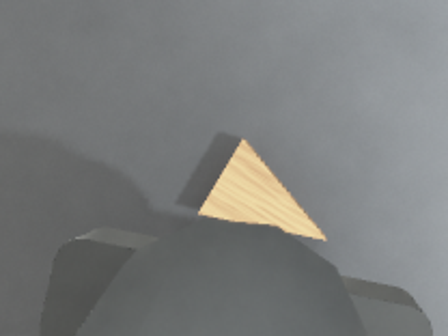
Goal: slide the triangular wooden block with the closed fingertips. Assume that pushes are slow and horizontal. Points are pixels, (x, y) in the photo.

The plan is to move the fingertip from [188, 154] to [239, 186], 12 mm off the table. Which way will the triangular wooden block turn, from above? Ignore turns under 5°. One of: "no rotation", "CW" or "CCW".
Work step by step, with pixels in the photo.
In the photo, it goes mostly right.
The center of mass is at [256, 196].
The push's line passes through the center of mass.
Pushing right, through the center of mass, slides it with almost no turn.
Answer: no rotation
